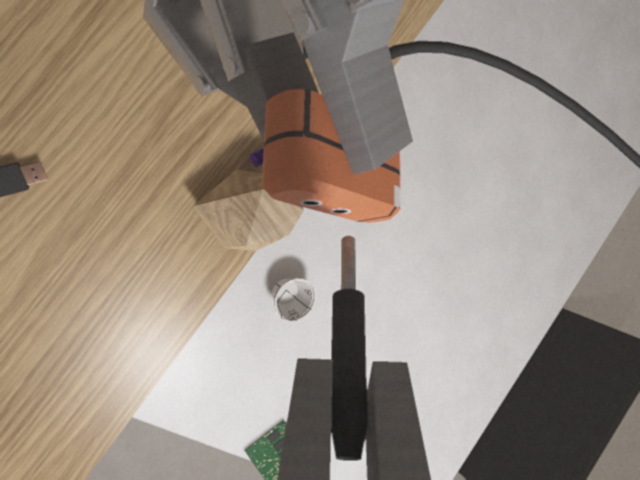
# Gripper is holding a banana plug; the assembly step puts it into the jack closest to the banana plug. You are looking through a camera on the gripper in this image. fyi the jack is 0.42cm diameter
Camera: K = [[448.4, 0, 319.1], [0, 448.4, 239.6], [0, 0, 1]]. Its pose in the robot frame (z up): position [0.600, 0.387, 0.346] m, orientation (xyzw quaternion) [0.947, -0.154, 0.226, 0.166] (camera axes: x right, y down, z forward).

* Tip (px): (348, 238)
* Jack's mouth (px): (340, 211)
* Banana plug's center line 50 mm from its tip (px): (348, 429)
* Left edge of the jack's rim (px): (332, 210)
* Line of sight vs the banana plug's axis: 55°
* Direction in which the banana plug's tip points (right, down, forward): [0.04, -0.83, 0.56]
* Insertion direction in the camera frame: [0.03, -0.98, 0.18]
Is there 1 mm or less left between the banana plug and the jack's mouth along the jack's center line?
No
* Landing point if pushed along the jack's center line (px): (348, 212)
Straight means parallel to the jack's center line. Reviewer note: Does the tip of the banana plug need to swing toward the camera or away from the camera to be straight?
The tip needs to swing 24° toward the camera.
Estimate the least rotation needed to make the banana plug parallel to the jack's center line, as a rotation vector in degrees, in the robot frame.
[20, -5, 12]
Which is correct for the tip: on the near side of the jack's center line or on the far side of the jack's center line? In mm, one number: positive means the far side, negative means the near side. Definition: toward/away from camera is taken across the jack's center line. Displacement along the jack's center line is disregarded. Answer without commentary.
2
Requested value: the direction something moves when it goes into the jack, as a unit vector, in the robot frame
[0.45, 0.81, -0.38]
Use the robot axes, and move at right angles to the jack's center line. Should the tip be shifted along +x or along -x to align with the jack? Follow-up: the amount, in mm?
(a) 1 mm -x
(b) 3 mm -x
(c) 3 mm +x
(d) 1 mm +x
b
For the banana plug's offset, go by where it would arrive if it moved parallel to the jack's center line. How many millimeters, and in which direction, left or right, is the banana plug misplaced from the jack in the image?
2 mm, right
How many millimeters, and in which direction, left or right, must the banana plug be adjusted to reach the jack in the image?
2 mm, left
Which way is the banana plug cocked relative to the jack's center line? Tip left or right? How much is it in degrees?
Left, 1°
